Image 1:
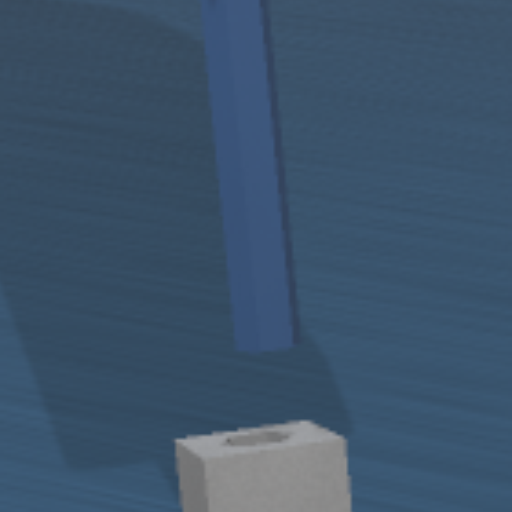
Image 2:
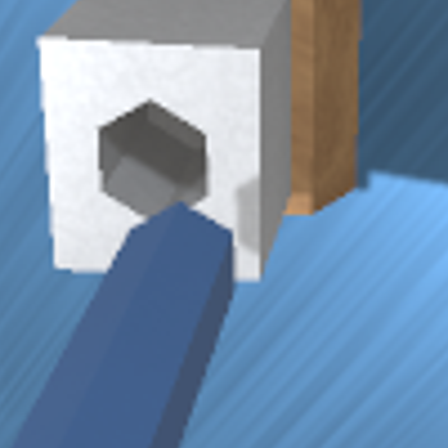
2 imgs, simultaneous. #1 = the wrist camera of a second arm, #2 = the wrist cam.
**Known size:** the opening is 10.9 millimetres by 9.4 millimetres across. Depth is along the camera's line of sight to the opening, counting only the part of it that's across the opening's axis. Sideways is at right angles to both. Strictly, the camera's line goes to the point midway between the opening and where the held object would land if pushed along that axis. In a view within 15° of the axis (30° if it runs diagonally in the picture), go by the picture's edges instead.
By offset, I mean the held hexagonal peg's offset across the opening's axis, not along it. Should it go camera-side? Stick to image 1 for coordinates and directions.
Yes.
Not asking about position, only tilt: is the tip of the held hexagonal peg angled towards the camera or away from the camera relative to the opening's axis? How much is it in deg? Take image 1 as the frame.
towards, 1°
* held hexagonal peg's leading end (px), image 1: [268, 347]
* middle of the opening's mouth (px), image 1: [257, 438]
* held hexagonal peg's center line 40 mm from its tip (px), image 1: [240, 62]
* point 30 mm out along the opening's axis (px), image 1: [235, 225]
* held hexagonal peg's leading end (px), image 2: [183, 259]
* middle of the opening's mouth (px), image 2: [153, 163]
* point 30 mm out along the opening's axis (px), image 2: [79, 283]
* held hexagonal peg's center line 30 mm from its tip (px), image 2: [115, 410]
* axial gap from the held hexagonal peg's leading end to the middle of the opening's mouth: 0.012 m
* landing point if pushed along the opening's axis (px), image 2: [205, 213]
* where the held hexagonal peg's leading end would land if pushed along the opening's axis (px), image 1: [277, 430]
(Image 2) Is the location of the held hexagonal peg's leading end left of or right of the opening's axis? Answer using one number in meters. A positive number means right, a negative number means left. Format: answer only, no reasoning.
0.006
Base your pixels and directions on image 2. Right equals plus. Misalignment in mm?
6 mm
